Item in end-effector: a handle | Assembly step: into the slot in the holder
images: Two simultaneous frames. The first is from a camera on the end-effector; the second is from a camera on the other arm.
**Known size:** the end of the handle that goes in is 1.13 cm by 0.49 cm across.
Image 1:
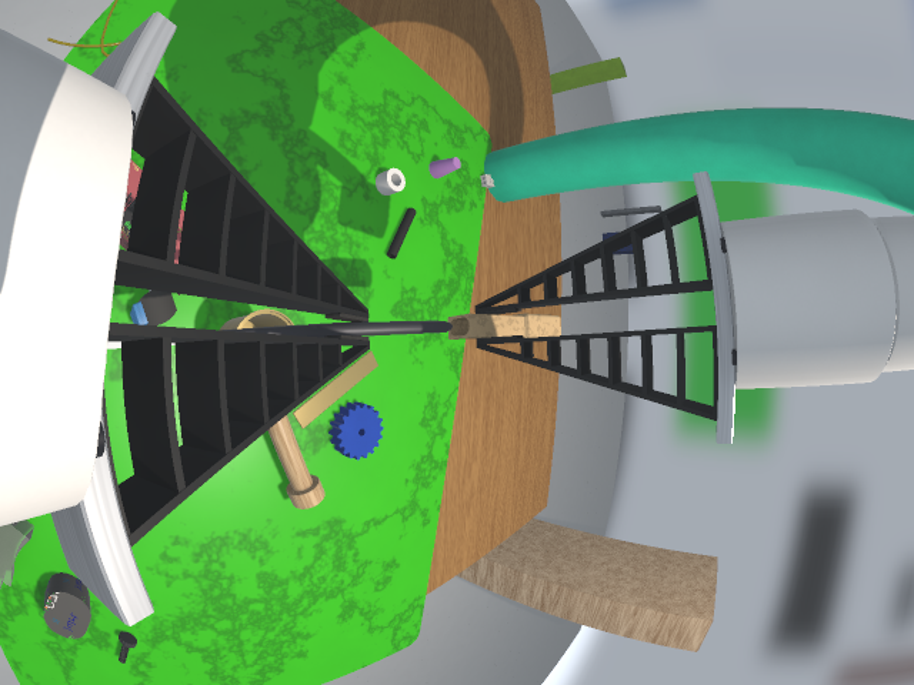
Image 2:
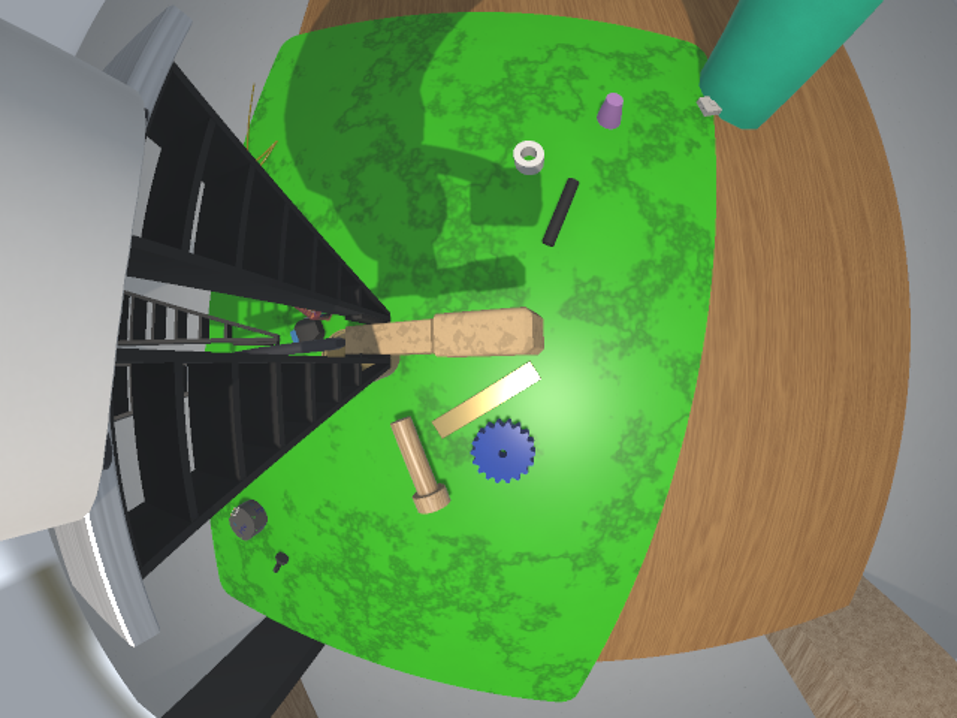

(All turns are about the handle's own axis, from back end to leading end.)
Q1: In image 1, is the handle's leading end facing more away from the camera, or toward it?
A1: away
